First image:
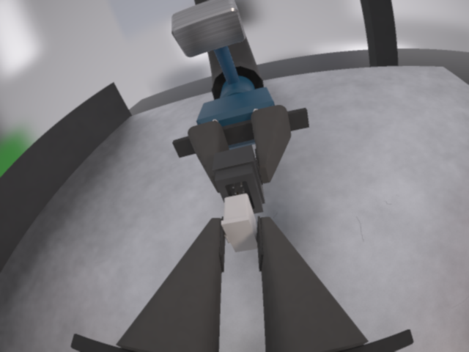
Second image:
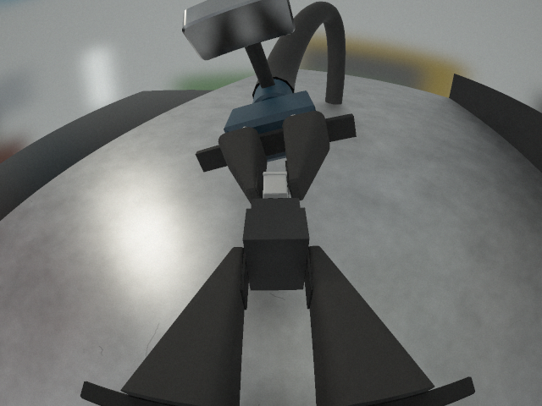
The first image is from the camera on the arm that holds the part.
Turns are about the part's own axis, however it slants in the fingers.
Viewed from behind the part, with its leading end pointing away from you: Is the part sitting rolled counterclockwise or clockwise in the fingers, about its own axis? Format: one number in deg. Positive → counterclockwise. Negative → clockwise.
14
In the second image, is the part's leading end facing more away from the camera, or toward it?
Toward
